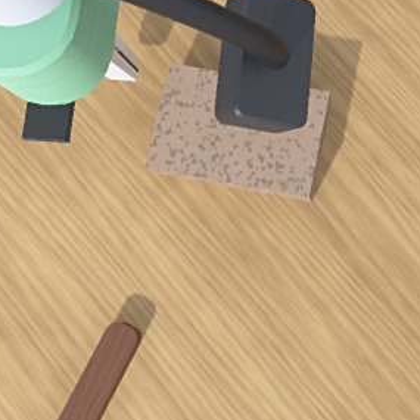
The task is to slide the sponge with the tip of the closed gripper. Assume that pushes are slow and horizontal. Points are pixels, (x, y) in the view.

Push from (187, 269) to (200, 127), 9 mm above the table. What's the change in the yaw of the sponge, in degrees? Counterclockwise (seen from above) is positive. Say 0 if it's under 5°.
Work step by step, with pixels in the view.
In the view, it goes mostly up.
The center of mass is at (241, 132).
The push's line passes left of the center of mass.
Pushing up, left of the center of mass, turns it clockwise.
Answer: -30
